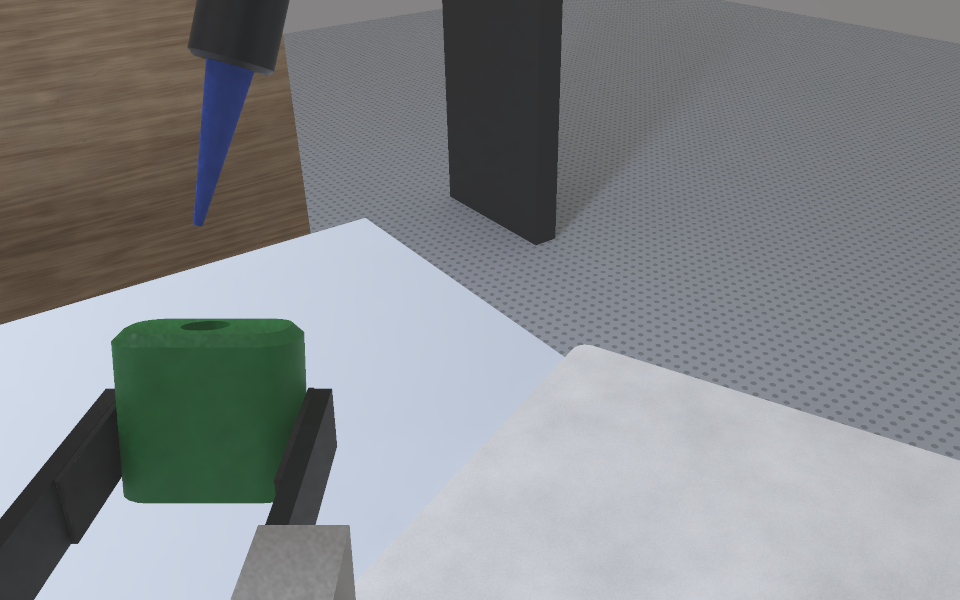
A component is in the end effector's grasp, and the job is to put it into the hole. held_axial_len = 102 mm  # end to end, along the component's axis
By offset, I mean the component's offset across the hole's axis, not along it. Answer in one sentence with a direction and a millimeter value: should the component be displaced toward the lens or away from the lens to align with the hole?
It should be displaced 3.8 mm away from the lens.
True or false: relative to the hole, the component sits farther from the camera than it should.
False
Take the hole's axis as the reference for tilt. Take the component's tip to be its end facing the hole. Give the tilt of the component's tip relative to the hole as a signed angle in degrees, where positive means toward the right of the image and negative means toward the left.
-14°
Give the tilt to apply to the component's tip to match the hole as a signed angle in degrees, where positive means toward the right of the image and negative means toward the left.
+14°
